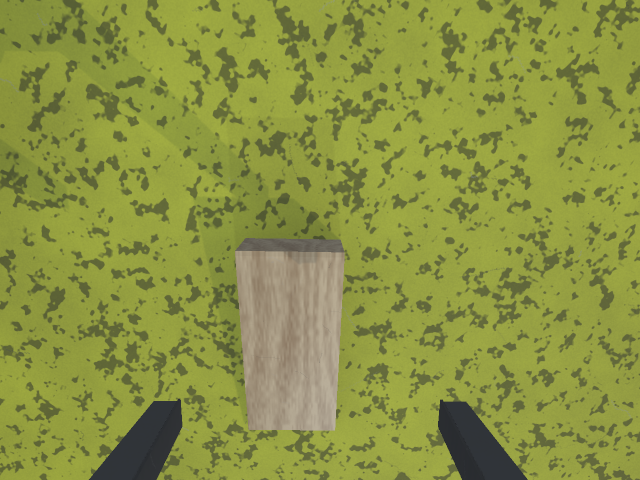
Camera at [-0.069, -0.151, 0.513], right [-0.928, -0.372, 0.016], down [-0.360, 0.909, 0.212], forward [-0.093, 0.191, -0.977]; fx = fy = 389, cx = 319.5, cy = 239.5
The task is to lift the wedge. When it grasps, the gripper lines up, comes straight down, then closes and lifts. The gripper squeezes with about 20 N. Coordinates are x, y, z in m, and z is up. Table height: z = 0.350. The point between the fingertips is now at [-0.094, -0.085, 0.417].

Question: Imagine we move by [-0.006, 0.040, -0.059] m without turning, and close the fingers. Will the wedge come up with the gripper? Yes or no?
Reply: No

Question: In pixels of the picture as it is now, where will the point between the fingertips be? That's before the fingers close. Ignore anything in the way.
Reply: [292, 404]

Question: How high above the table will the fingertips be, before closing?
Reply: 0.008 m
